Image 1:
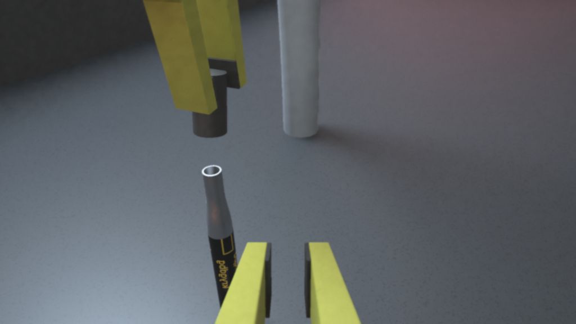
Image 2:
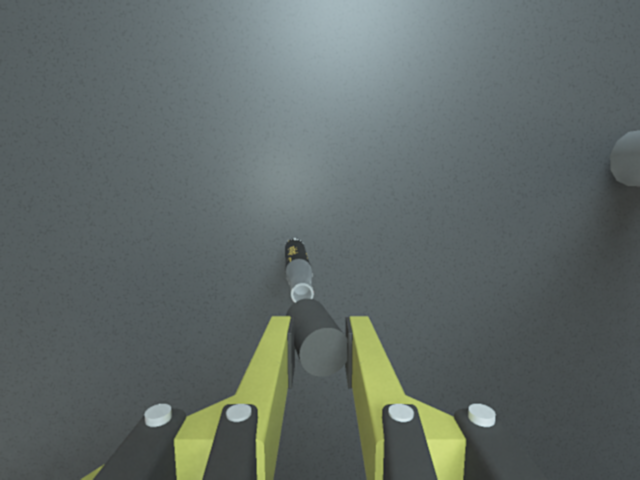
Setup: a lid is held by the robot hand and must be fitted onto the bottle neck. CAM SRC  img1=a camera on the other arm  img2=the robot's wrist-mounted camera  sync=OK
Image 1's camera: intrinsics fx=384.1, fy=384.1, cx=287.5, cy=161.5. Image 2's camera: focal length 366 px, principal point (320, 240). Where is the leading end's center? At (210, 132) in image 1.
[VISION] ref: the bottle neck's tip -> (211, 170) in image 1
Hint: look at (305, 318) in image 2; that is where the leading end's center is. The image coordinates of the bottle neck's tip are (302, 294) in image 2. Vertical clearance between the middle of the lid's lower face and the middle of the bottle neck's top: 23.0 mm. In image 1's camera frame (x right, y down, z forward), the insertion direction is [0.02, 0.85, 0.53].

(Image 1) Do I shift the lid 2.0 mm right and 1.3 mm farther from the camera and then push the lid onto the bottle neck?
Not yet. That move goes the wrong way. Swing the lid's tail end 6° left and 6° closer to the camera, pivoting on its leading end. Move the lid 2.0 mm left and 1.3 mm farther from the camera. Then guide it straight on.
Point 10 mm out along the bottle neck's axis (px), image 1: (209, 154)
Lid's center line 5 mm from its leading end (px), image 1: (210, 122)
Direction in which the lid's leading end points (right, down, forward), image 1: [-0.05, 0.91, 0.41]
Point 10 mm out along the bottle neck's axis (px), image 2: (303, 301)
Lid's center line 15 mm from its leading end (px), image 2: (314, 333)
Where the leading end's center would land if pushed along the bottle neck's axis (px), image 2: (302, 299)
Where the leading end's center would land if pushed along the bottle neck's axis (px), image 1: (215, 171)
